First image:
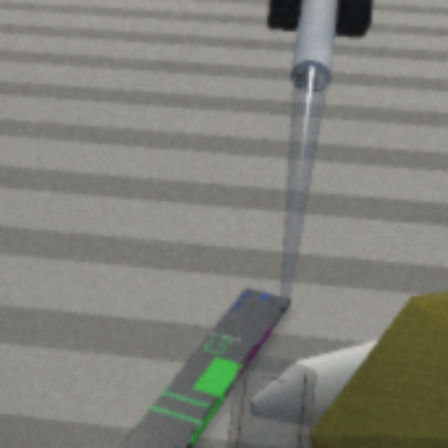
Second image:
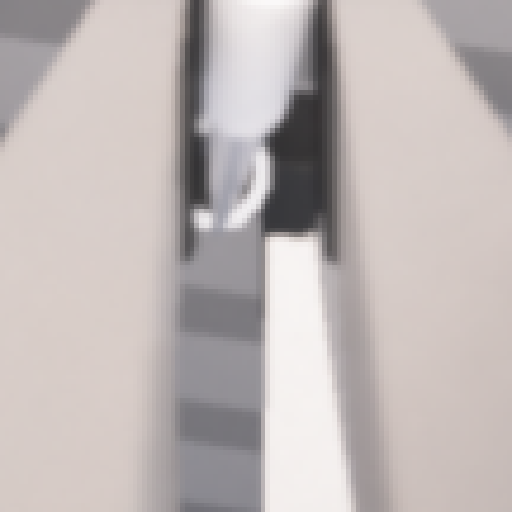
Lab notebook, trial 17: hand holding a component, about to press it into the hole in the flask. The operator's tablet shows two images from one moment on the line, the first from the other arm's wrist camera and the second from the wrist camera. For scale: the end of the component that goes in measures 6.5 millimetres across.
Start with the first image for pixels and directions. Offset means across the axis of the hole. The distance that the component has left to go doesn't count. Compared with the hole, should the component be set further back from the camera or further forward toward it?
Further back
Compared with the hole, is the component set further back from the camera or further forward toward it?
Further forward
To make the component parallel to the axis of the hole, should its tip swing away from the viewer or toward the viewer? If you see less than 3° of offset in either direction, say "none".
Away
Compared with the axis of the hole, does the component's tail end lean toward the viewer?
No
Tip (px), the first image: [283, 309]
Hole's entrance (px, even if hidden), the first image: [276, 369]
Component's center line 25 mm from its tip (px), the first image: [298, 187]
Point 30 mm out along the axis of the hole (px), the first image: [297, 178]
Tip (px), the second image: [218, 228]
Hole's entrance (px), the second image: [217, 170]
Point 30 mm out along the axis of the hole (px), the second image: [222, 228]
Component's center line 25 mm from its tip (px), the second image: [227, 172]
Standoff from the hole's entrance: 0.0073 m
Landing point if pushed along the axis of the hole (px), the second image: [217, 213]
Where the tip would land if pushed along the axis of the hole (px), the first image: [278, 361]
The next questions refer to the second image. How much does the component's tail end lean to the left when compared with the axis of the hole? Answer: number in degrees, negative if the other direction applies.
-1.4
